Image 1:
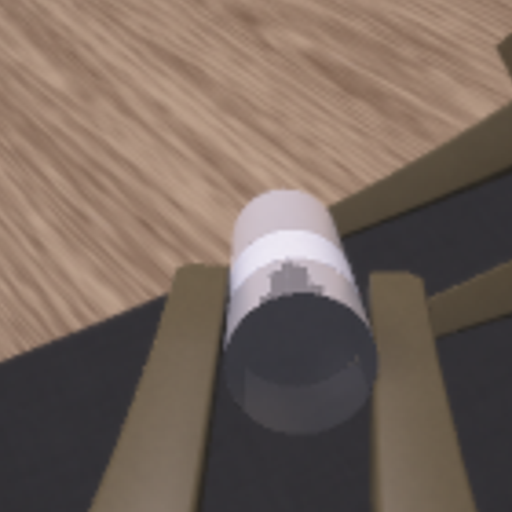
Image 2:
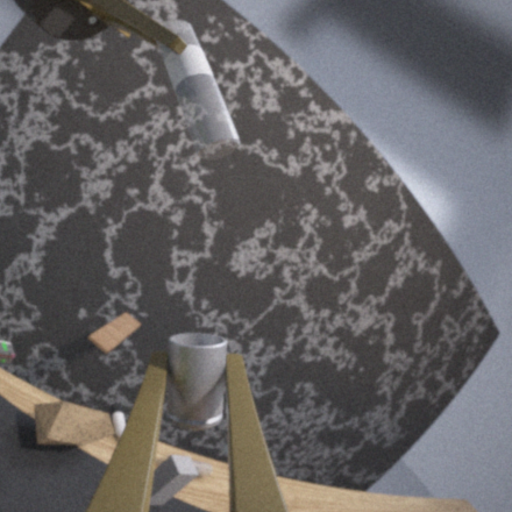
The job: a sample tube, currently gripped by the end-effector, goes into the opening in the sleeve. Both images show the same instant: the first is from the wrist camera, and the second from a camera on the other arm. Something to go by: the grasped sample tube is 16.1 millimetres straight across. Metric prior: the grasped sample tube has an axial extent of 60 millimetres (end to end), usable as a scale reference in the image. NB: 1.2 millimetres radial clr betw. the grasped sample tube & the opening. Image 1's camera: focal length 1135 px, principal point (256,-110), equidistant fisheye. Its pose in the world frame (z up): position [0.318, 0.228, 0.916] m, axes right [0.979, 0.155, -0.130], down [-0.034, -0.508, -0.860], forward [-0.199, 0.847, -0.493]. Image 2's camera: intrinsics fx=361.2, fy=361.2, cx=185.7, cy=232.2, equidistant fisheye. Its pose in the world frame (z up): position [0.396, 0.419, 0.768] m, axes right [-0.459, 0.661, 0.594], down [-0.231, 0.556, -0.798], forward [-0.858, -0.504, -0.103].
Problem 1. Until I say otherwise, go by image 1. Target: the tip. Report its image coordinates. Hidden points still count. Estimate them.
(284,238)
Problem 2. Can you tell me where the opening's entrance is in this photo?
(289,304)
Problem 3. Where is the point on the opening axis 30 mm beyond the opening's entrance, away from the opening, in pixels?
(288,294)
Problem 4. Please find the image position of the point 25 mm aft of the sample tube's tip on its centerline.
(290,280)
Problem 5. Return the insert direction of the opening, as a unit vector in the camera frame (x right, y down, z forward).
[0.03, 0.42, 0.91]
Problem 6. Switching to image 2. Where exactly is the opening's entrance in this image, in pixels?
(197,339)
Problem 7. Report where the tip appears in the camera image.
(219,151)
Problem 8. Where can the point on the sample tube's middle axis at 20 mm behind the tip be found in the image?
(202,105)
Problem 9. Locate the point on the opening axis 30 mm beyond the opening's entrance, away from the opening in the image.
(201,257)
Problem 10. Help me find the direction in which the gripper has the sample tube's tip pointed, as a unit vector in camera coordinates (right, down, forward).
[0.30, 0.94, -0.17]
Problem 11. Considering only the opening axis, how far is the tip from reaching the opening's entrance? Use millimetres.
68.5 mm
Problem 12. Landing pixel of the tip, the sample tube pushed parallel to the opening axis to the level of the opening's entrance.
(213,341)
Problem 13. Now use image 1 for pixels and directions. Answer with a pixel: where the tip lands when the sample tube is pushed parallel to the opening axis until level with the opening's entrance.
(287,278)
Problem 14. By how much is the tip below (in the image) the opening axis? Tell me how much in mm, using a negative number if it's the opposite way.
-5.8
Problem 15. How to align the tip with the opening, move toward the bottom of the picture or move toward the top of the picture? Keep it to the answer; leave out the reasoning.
down
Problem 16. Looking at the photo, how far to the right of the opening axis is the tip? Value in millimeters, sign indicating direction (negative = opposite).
-0.4
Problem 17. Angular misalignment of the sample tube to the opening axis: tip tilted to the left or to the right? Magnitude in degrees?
2° left
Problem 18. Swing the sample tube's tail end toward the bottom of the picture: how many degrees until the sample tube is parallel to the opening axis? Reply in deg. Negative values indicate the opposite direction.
-20
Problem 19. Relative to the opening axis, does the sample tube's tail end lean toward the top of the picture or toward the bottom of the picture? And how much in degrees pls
20° down
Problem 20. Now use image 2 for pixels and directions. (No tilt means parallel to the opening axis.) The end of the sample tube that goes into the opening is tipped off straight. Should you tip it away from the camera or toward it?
away
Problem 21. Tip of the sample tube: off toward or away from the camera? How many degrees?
Toward, 6°
